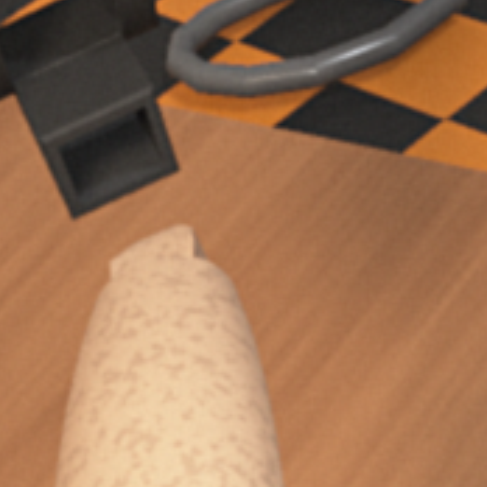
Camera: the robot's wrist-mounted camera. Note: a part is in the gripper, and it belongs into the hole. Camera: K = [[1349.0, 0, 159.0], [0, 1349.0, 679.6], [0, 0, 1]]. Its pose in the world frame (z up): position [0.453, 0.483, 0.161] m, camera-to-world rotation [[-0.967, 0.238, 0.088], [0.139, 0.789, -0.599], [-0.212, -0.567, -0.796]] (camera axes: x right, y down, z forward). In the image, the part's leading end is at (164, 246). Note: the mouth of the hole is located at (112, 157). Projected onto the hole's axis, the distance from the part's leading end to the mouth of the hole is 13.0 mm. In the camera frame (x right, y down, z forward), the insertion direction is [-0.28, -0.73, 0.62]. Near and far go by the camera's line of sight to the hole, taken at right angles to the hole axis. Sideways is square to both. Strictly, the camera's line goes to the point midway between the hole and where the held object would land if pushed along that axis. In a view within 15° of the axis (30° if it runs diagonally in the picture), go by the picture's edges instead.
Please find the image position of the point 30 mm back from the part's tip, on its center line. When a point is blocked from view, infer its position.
(166, 461)
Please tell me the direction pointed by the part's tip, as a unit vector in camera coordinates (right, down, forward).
[-0.01, -0.76, 0.64]
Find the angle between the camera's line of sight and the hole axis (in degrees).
31.8°
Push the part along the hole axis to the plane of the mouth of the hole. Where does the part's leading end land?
(126, 175)
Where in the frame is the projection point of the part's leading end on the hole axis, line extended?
(150, 228)
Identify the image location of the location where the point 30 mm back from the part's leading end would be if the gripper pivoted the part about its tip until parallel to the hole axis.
(273, 451)
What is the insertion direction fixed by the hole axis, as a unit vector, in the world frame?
[0.15, -0.99, -0.02]
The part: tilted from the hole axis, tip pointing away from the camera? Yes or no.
yes
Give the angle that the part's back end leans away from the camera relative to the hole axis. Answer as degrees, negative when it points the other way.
-6.9
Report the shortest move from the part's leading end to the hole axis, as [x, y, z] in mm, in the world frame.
[0.8, 0.1, 2.3]
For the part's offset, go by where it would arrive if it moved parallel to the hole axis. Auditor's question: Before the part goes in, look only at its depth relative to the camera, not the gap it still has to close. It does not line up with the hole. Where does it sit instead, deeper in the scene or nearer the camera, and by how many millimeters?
Deeper in the scene, 2 mm
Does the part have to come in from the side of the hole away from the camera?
Yes
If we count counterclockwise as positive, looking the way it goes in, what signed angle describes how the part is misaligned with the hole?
7.4°
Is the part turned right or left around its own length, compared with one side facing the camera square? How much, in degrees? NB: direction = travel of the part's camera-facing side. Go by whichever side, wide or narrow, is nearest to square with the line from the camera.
left, 24.2°
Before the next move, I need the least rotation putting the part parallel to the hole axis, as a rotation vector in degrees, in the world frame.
[-4, -1, 16]
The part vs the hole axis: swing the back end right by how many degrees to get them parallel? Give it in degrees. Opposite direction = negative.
14.6
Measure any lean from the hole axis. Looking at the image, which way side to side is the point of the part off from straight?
Right
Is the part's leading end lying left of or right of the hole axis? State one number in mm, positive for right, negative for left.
0
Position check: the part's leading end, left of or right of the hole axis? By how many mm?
0 mm
